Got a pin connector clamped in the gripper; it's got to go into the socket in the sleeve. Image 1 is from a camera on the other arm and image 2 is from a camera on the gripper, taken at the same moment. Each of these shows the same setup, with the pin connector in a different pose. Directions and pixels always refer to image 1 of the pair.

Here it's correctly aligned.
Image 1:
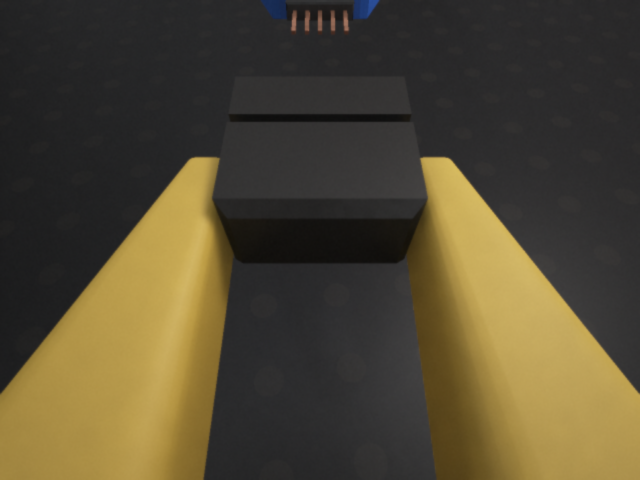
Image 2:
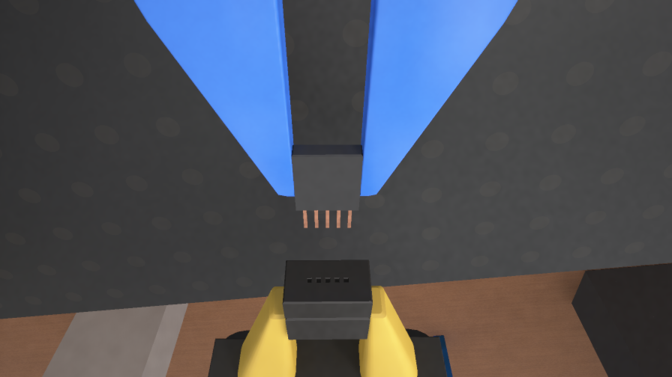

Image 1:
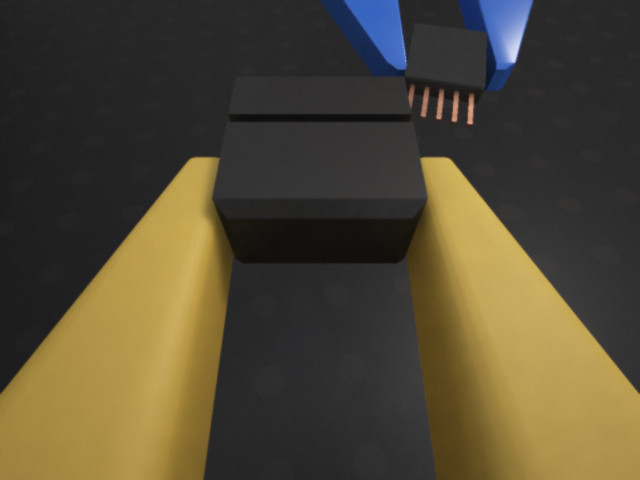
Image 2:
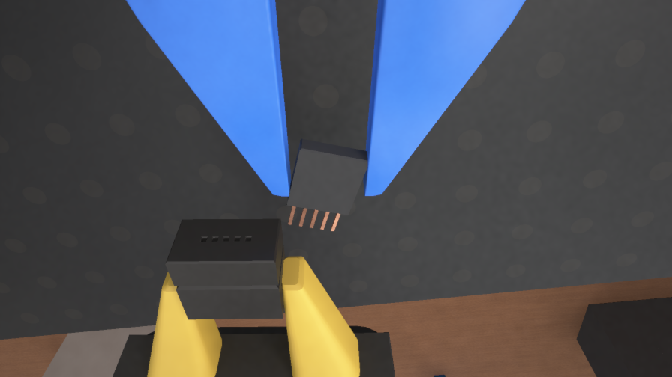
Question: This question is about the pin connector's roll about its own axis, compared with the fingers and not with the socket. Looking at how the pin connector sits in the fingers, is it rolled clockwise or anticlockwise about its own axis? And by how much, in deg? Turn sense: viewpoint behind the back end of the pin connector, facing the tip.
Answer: 0 degrees
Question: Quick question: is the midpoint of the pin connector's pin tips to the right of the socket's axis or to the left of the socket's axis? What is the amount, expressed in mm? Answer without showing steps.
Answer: 19 mm right
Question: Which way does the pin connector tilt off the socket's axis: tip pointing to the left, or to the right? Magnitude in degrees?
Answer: 14 degrees left
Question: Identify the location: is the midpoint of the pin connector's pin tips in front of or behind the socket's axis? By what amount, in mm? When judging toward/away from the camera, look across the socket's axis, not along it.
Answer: 7 mm behind
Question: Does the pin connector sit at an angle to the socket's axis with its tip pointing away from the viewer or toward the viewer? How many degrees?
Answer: 0 degrees

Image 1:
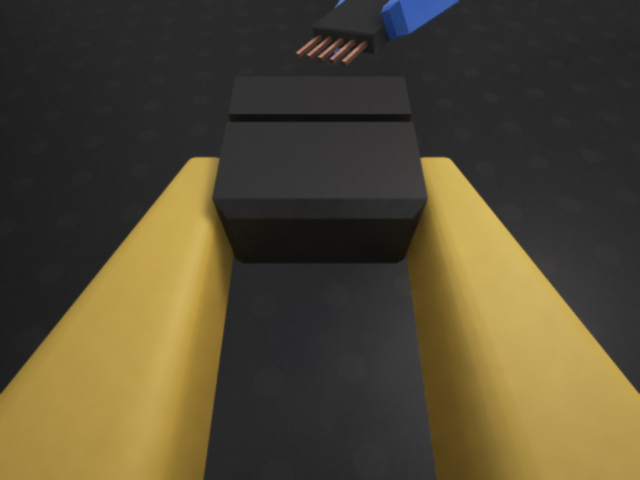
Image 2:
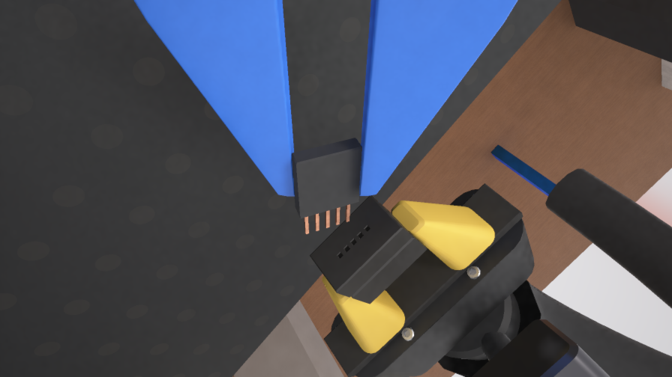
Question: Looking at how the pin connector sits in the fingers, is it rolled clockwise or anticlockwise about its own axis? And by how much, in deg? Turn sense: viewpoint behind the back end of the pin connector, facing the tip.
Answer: 21 degrees anticlockwise
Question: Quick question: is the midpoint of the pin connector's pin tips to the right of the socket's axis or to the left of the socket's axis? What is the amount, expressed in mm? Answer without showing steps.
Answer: 0 mm
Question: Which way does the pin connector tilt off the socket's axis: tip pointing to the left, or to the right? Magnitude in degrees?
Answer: 34 degrees left
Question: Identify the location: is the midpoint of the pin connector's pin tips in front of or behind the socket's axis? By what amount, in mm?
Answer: 0 mm
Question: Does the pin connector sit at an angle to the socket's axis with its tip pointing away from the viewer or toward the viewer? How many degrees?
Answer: 0 degrees

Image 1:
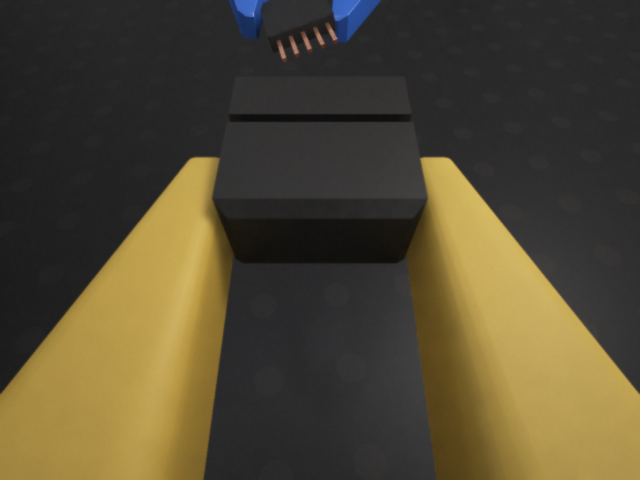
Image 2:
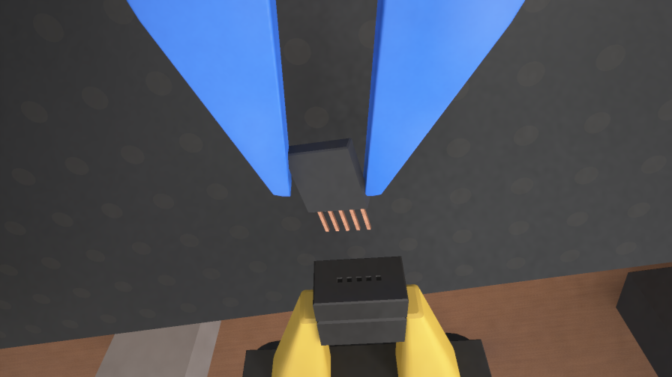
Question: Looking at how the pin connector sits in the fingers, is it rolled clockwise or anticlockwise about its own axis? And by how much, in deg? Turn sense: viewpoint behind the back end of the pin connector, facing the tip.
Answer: 14 degrees clockwise
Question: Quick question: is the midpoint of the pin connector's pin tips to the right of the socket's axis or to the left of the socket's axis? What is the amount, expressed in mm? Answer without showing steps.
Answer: 2 mm left
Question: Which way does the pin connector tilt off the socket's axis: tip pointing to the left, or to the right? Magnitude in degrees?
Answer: 12 degrees right
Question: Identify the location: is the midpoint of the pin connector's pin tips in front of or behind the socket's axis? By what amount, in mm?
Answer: 1 mm behind
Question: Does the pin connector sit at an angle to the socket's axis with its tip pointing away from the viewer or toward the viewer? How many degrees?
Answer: 6 degrees toward

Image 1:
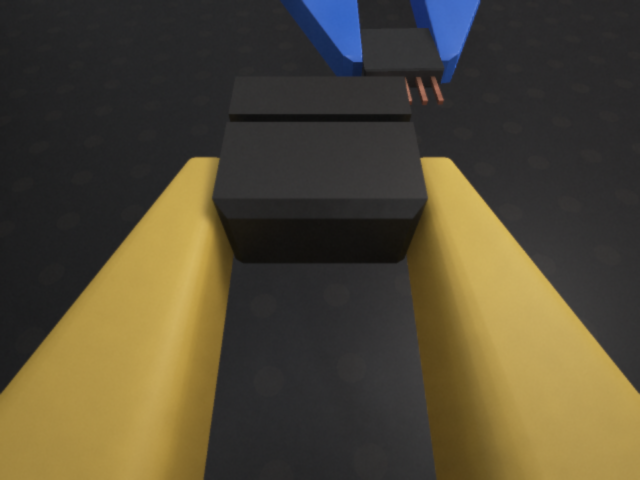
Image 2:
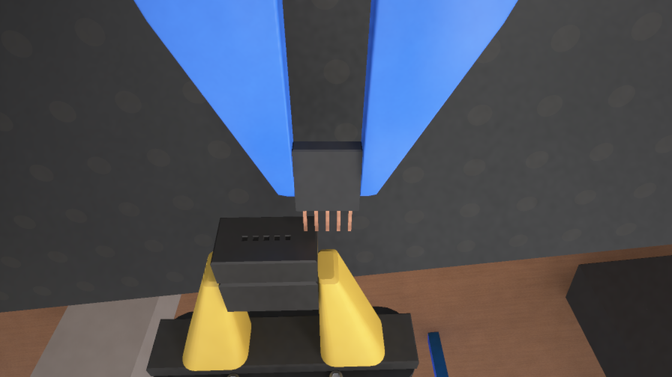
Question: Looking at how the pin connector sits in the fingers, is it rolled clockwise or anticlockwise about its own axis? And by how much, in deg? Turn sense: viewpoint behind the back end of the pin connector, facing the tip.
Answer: 0 degrees
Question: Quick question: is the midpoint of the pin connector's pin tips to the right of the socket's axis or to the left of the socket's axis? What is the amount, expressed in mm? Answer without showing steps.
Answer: 14 mm right
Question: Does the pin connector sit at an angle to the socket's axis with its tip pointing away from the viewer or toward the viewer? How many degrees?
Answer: 6 degrees toward
